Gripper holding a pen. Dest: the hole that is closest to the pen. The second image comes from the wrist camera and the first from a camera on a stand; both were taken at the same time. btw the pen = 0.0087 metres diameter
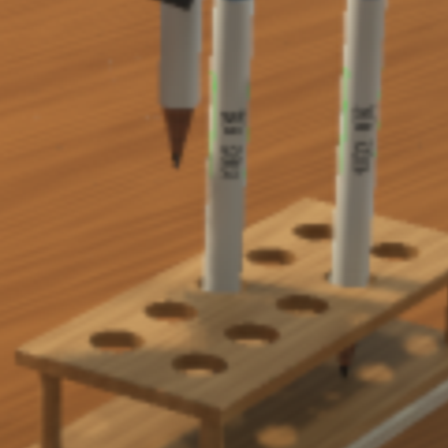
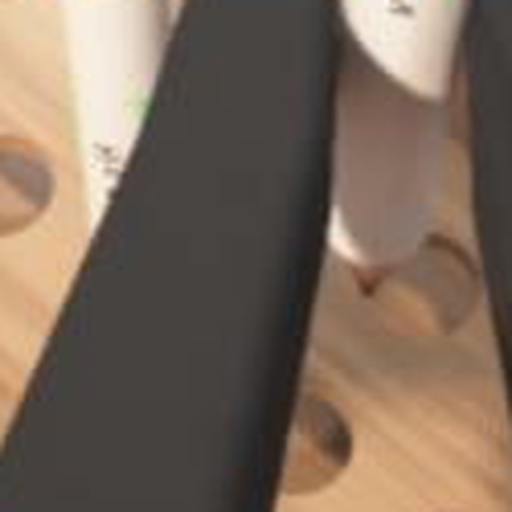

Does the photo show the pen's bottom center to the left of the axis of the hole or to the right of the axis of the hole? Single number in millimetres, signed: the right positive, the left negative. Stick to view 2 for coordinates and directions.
5.3
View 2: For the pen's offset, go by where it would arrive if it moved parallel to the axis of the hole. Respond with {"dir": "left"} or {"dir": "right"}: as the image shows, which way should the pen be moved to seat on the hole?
{"dir": "left"}
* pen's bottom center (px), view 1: (176, 168)
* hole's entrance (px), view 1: (170, 311)
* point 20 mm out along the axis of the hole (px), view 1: (173, 227)
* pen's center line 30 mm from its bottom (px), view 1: (180, 34)
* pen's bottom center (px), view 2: (366, 293)
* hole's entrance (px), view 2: (295, 435)
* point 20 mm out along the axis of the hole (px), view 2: (300, 357)
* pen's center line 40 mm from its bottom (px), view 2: (397, 58)
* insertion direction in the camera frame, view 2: [-0.07, 0.63, 0.78]
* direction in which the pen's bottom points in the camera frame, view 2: [-0.07, 0.63, 0.78]
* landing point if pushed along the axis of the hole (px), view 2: (346, 440)
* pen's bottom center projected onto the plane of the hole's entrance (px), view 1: (171, 320)
